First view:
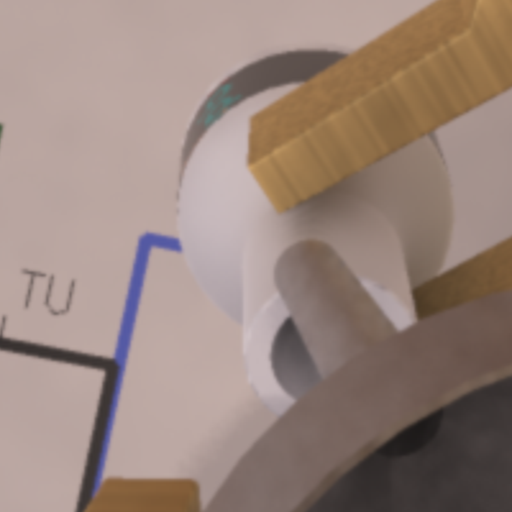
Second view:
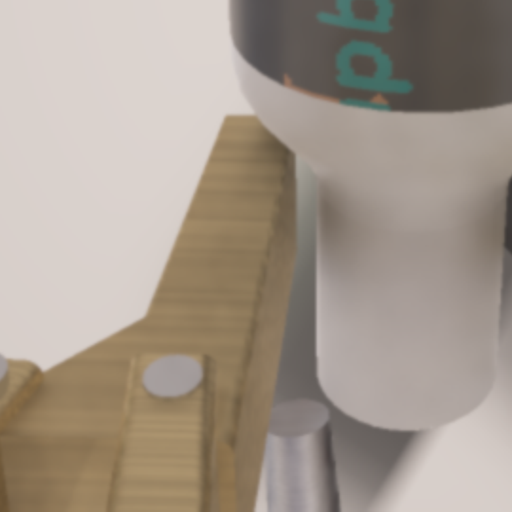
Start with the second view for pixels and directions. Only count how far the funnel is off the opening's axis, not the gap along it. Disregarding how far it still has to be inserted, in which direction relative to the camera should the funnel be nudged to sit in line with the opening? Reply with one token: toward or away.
away

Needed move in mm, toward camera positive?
-3 mm

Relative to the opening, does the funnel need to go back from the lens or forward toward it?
Back from the lens, 3 mm.

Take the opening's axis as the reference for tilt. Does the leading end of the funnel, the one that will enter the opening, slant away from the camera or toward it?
away

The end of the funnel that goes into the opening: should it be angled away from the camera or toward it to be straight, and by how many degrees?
Toward the camera, 11°

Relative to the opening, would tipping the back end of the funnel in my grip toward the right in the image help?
No

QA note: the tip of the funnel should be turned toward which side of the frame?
Right

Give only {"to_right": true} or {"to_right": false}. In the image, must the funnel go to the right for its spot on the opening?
{"to_right": true}

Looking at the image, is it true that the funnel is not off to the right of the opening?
Yes
